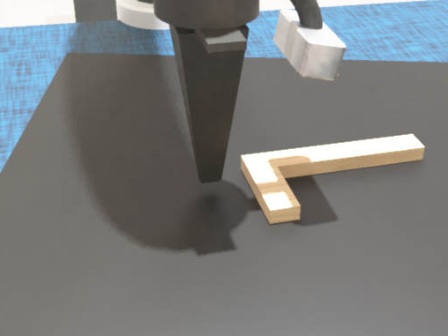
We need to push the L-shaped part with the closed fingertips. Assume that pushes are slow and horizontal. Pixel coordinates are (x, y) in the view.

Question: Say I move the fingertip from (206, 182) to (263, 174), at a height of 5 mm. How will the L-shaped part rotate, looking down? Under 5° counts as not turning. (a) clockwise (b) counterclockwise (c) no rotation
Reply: c
